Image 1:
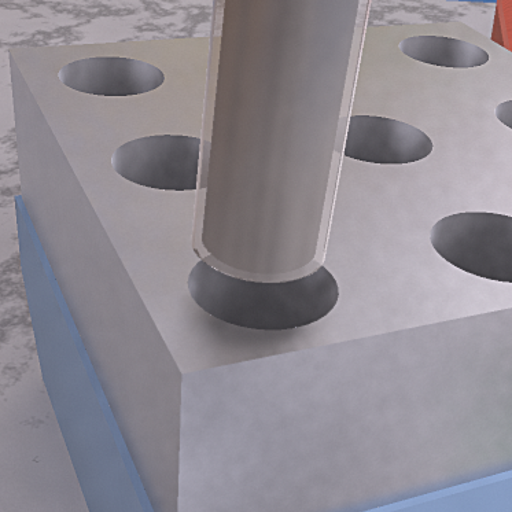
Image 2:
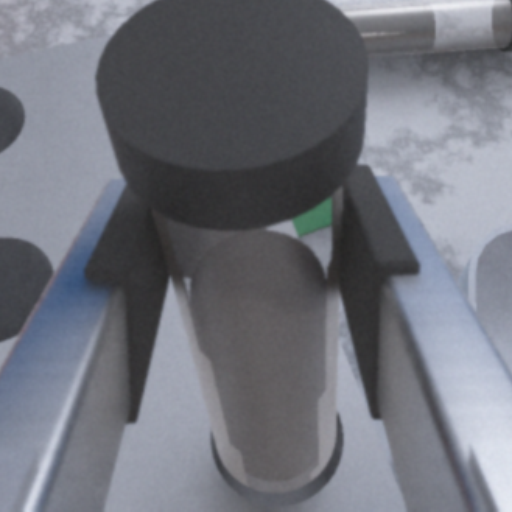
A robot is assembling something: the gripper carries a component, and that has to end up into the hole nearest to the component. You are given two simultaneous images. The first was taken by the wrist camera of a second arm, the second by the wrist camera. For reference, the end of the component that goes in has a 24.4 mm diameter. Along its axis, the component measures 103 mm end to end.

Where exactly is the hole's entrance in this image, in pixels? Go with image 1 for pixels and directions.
(263, 285)

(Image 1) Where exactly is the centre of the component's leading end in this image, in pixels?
(257, 252)

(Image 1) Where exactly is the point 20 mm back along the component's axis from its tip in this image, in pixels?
(271, 148)

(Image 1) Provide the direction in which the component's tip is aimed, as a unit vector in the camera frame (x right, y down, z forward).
[-0.13, 0.84, 0.53]

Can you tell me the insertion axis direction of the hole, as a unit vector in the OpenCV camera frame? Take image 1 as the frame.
[-0.08, 0.80, 0.59]

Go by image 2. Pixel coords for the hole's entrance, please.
(277, 435)

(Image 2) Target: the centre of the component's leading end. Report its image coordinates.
(275, 432)

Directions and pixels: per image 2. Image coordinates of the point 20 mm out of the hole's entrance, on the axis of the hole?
(279, 401)

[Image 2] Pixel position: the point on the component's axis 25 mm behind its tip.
(269, 378)

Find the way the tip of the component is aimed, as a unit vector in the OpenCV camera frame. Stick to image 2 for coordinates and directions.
[0.05, 0.66, 0.75]

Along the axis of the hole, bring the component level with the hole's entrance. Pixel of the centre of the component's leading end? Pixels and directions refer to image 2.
(275, 442)

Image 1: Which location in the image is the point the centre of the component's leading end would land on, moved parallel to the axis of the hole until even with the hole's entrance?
(255, 283)

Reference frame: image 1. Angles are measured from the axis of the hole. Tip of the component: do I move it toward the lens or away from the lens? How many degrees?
Away from the lens, 4.0°

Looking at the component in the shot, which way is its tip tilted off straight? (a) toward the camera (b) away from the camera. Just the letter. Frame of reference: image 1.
a

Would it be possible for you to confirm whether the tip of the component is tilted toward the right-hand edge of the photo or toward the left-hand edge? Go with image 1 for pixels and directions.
It is tilted toward the left-hand edge.

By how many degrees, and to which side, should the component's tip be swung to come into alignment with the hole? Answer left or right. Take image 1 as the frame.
2.5 degrees, right

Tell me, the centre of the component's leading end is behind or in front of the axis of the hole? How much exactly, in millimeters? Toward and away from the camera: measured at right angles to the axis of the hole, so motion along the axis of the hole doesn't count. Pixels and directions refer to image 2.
1.6 mm in front
